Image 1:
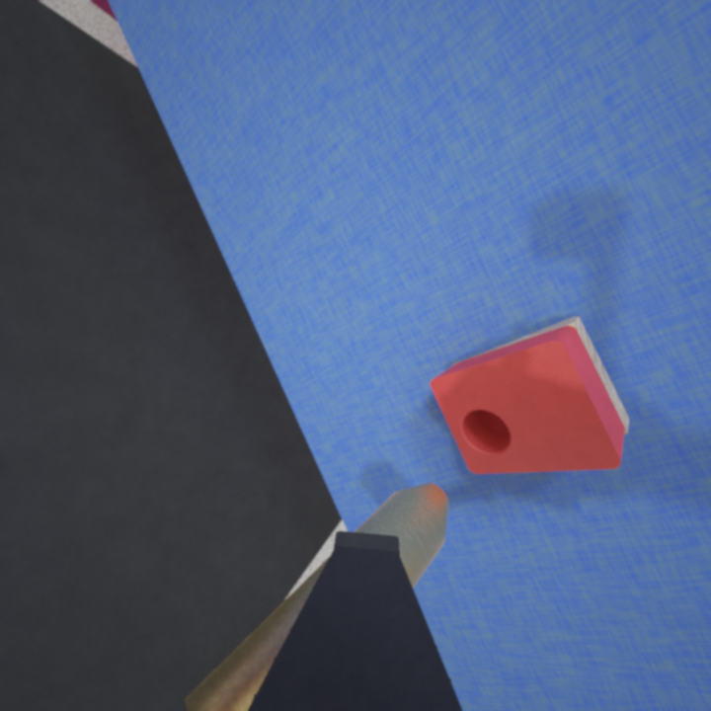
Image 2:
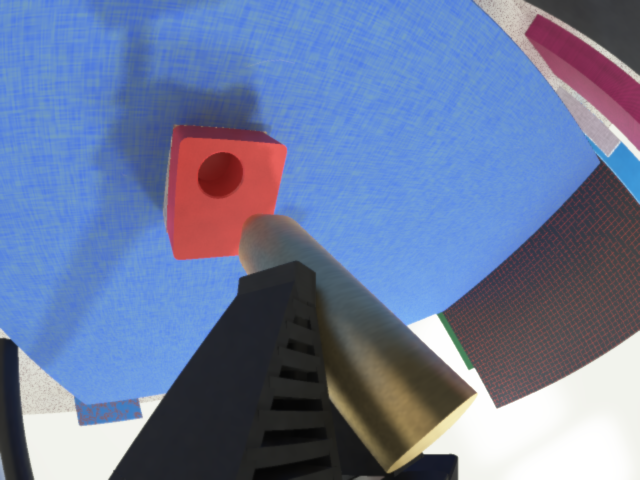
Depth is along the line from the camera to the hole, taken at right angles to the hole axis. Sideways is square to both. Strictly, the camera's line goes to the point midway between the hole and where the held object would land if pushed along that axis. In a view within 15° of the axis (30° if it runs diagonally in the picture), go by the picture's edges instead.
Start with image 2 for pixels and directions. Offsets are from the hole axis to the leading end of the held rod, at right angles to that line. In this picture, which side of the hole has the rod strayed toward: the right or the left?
It has strayed toward the left.
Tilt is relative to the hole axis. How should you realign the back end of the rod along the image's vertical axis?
Tilt it down
